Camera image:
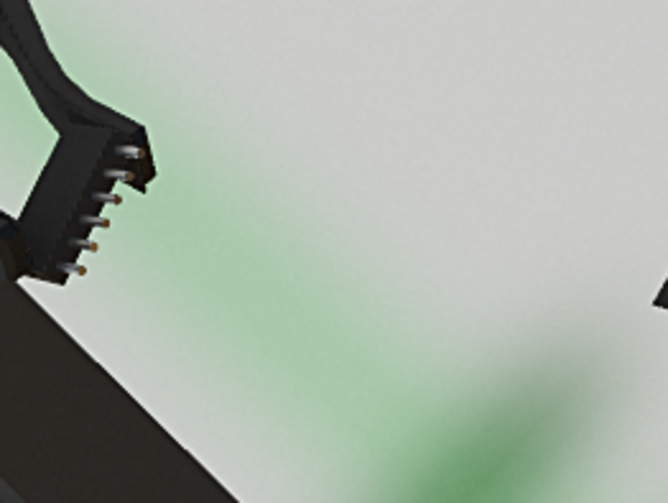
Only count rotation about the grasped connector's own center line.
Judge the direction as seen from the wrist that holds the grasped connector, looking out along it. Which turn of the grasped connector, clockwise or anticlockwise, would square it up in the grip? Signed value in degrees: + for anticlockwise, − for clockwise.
29.2
